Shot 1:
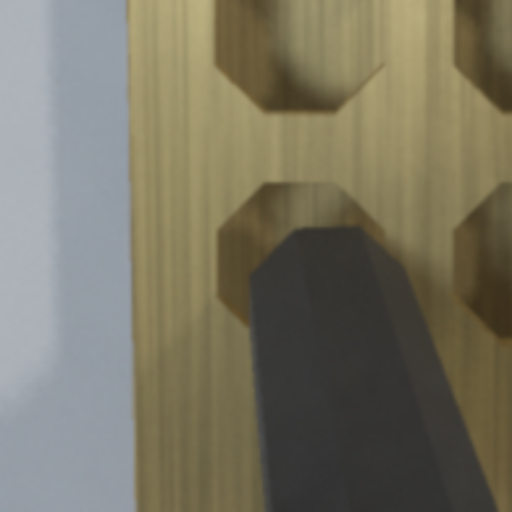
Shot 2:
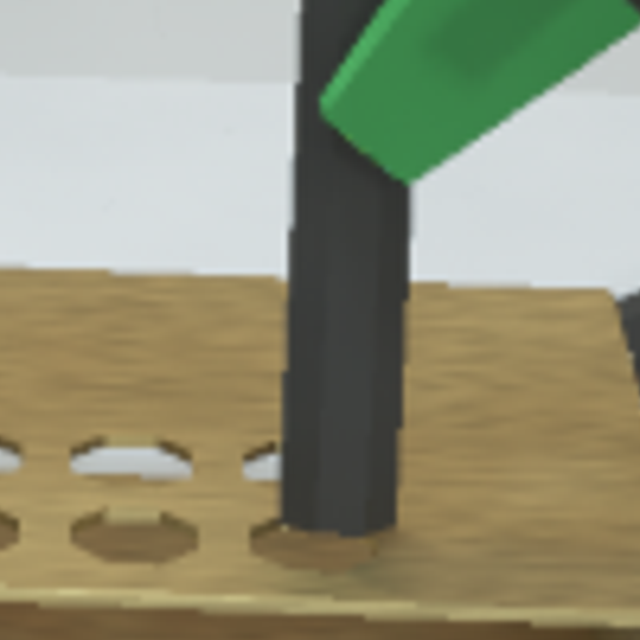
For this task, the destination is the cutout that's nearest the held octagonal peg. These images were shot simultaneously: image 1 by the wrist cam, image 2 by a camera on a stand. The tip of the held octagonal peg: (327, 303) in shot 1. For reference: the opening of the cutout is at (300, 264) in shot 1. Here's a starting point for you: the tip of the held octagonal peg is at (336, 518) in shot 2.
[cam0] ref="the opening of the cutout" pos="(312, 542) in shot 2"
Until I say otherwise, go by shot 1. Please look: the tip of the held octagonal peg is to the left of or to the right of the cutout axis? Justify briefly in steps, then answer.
Tip at (327, 303), cutout at (300, 264)
Gap along the axis ≈ 2.3 mm
Pushed straight in, it lands at (329, 295)
Its miss has a component of 34.4 px right
Scale that way ≈ 10.35 px/mm
Offset = 34.4 / 10.35 = 3.3 mm
Answer: right
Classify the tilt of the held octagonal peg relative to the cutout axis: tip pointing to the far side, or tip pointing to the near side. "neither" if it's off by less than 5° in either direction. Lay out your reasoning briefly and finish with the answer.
Tip at (327, 303)
30 mm back along its center line: (356, 430)
If it were straight, that would be at (303, 435)
The difference has a component of 14.4 px to the near side
At about 12.44 px/mm, that's 14.4 / 12.44 = 1.2 mm
Its rear end leans asin(1.2 / 30) = 2° that way, so its tip points to the far side
Answer: neither
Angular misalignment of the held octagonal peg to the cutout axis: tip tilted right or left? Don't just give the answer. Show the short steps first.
Tip at (327, 303)
30 mm back along its center line: (356, 430)
If it were straight, that would be at (303, 435)
The difference has a component of 50.8 px right
At about 12.8 px/mm, that's 50.8 / 12.8 = 4.0 mm
Its rear end leans asin(4.0 / 30) = 8° that way, so its tip points left
Answer: left
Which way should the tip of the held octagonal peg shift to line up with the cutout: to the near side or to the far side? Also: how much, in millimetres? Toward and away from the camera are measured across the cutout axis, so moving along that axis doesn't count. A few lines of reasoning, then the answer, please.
Shot 1: tip at (327, 303), cutout at (300, 264)
Shot 2: tip at (336, 518), cutout at (312, 542)
Let g be the gap along the axis, d the offset away from shot 1's camera, and s the offset to the right in shot 1
s ≈ 3.3 mm
In shot 1 it looks 2.9 mm out along the axis: 0.32 g + 0.95 d - 0.03 s = 2.9
In shot 2 it looks 3.4 mm out along the axis: 0.9 g - 0.06 d + 0.43 s = 3.4
Solving: g = 2.4 mm, d = 2.4 mm
Answer: 2.4 mm to the near side
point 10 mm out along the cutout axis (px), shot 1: (292, 299)
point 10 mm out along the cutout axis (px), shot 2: (317, 471)
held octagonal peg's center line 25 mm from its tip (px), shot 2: (345, 329)
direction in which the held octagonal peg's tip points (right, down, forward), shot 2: [-0.02, 0.97, 0.25]
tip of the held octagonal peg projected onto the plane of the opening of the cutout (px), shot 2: (335, 534)
